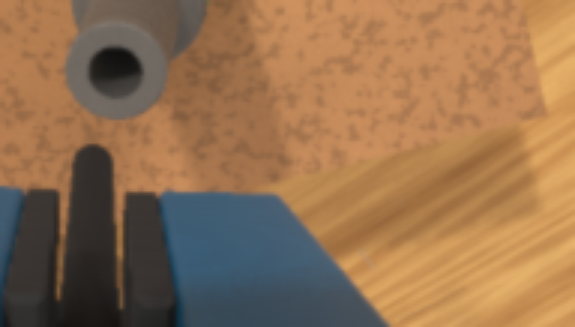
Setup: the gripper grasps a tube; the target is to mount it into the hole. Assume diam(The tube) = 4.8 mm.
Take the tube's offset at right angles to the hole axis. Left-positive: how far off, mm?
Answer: -0.8 mm
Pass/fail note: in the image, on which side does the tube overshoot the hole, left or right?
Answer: Right
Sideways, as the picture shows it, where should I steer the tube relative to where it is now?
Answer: Further left
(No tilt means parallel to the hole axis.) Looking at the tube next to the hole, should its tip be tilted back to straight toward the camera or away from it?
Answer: Its tip should be tilted back toward the camera.
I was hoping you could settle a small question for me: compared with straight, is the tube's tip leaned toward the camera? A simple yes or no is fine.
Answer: No
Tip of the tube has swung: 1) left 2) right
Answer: 1
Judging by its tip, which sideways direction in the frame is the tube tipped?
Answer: Left
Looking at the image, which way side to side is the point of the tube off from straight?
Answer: Left
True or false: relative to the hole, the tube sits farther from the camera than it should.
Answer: True
